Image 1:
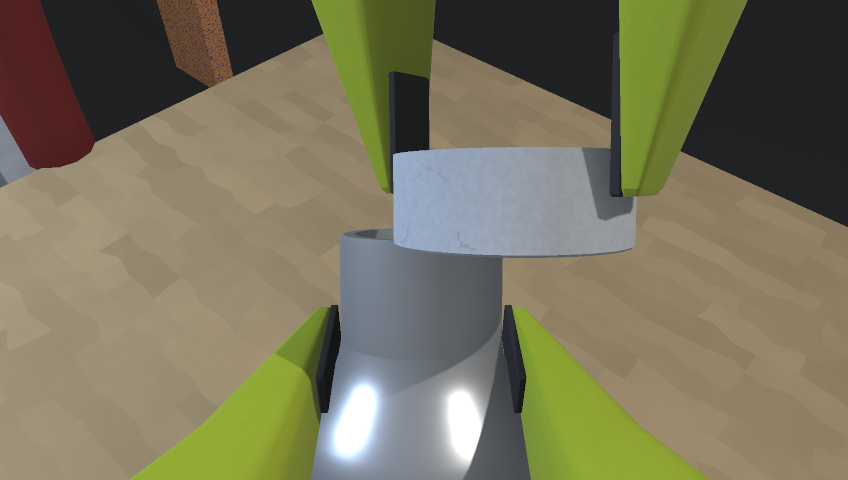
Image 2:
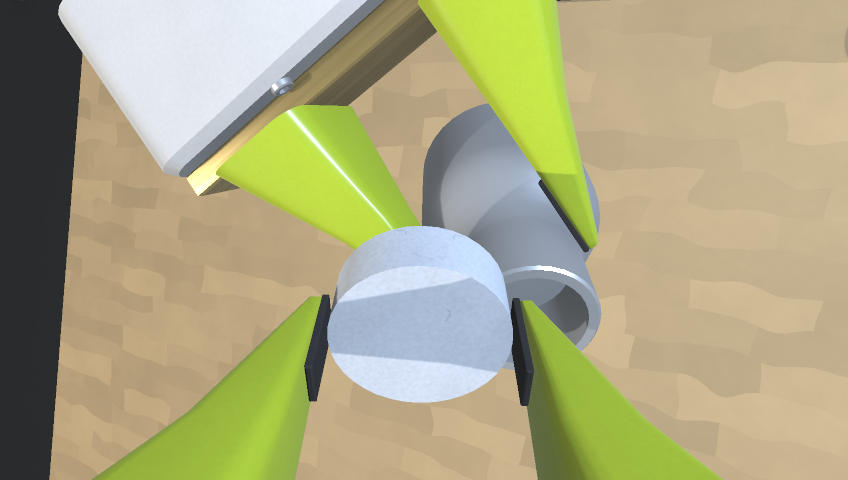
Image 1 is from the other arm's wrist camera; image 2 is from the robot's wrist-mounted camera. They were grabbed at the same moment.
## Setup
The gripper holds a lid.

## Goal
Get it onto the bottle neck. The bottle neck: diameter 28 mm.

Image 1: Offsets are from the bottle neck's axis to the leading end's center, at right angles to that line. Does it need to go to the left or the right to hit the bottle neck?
left

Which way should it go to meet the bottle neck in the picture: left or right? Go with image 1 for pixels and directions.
Left

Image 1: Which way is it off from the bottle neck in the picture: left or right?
Right

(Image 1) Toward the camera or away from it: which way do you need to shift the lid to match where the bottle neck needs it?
Away
